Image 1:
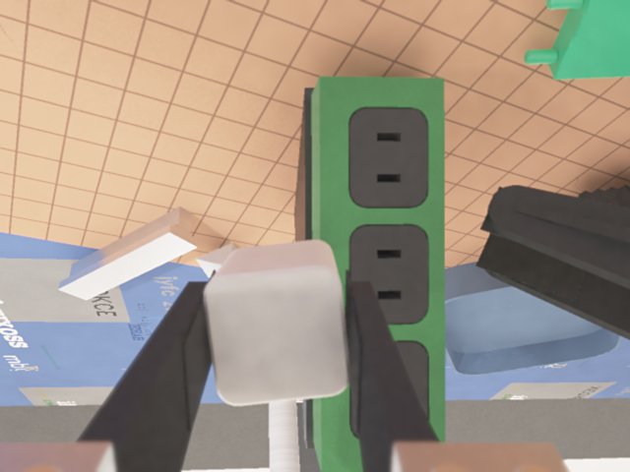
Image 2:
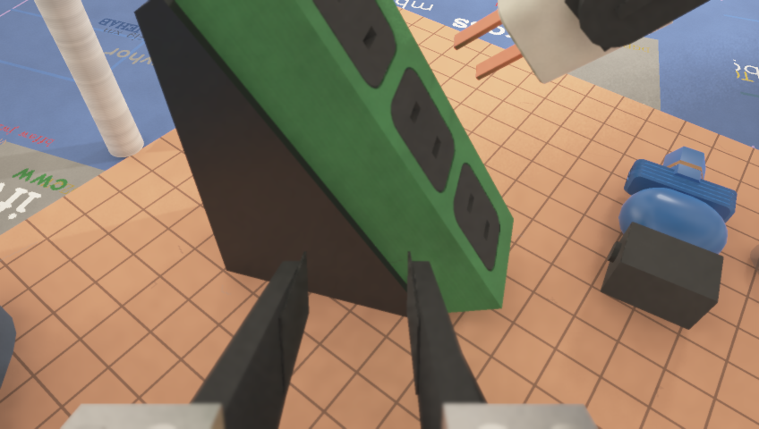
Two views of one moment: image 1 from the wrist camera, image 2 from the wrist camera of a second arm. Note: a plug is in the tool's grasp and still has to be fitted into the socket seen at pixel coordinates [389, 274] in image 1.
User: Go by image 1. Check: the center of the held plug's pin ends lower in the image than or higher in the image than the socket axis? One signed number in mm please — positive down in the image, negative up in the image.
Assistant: +0.6
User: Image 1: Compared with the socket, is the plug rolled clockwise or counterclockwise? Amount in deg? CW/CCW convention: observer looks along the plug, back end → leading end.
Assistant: Counterclockwise, 6 degrees
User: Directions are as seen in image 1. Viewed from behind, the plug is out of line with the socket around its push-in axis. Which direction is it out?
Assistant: Counterclockwise
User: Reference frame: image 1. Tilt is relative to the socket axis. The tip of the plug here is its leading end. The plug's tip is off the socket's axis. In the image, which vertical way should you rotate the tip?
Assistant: Down
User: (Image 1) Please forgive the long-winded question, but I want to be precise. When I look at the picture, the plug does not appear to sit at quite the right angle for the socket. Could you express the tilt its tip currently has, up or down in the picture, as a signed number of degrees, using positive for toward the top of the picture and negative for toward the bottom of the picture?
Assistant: +7°
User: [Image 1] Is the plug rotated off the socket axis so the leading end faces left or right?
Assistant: Right
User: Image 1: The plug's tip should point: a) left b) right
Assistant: a
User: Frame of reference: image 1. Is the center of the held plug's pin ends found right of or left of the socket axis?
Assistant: Left
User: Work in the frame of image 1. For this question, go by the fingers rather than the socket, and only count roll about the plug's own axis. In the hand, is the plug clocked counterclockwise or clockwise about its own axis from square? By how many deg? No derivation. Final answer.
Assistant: Counterclockwise, 6 degrees
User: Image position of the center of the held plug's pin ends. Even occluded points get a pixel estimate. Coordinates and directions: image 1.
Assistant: (286, 279)
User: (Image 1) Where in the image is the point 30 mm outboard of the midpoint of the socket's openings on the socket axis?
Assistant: (415, 285)
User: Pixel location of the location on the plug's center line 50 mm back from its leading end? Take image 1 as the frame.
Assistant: (278, 333)
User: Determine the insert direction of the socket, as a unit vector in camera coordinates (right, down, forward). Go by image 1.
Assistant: [-0.08, -0.01, 1.00]
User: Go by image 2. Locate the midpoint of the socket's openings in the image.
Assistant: (426, 130)
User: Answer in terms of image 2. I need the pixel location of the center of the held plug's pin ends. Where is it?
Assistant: (465, 58)
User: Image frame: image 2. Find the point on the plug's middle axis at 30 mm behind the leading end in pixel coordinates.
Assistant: (560, 5)
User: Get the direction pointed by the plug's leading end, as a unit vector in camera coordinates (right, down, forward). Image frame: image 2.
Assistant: [-0.77, 0.31, 0.56]
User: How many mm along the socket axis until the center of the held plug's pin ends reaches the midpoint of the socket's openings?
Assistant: 6.6 mm
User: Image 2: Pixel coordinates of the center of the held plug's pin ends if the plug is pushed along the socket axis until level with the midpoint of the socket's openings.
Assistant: (446, 65)
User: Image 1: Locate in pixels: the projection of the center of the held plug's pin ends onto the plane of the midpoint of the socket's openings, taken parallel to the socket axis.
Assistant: (285, 277)
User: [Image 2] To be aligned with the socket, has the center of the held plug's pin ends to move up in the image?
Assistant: No
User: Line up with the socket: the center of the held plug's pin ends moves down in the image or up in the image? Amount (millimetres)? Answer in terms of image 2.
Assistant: Down, 15.7 mm
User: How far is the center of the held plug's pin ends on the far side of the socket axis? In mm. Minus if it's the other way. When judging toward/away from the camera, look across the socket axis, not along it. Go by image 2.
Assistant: +28.0
